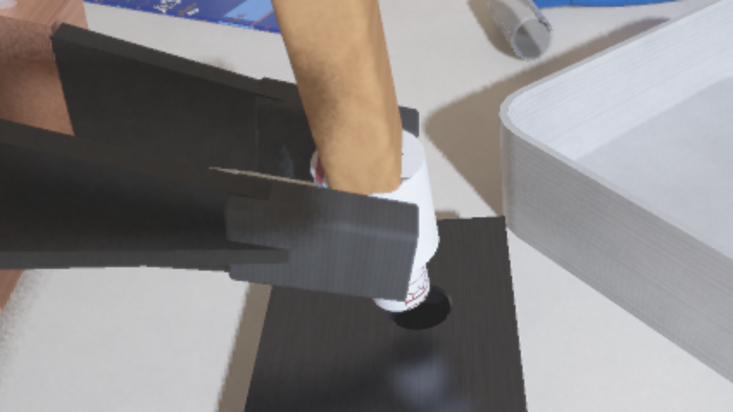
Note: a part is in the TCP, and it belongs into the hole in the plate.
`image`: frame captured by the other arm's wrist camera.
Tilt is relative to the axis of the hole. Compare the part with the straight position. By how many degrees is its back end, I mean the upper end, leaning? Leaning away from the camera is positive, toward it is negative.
-3°
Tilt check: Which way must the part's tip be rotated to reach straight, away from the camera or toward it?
The tip must be rotated 3° toward the camera.
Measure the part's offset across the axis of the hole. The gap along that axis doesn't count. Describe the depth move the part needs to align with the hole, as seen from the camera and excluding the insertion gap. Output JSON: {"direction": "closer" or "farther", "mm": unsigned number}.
{"direction": "farther", "mm": 5}
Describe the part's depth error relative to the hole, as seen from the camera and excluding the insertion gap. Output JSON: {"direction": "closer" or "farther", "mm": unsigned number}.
{"direction": "closer", "mm": 5}
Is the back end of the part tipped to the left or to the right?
left
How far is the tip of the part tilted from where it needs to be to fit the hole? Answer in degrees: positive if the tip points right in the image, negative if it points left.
+2°
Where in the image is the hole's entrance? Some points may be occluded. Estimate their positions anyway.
(419, 306)
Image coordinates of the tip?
(400, 290)
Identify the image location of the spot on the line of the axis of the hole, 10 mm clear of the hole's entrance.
(414, 275)
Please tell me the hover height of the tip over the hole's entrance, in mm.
10
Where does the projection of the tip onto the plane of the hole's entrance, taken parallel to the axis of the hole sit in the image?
(406, 322)
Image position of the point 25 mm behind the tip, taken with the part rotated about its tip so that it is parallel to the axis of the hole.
(381, 198)
